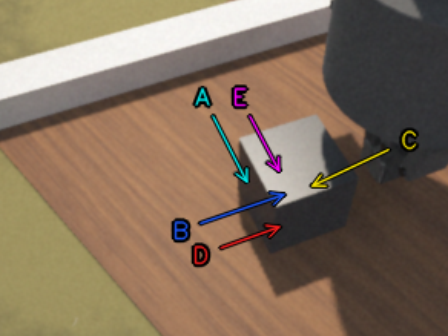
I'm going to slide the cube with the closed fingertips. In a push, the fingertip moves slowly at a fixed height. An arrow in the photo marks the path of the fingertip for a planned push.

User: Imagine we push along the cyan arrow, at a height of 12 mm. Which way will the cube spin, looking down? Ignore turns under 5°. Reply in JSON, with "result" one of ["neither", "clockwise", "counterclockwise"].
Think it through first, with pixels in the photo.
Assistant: The push goes from (213, 116) to (246, 181).
In the photo, it goes mostly down.
The center of mass is at (293, 183). Projected to the push's height, it's at (292, 192).
The push's line passes left of the center of mass.
Pushing down, left of the center of mass, turns it counterclockwise.
Answer: {"result": "counterclockwise"}
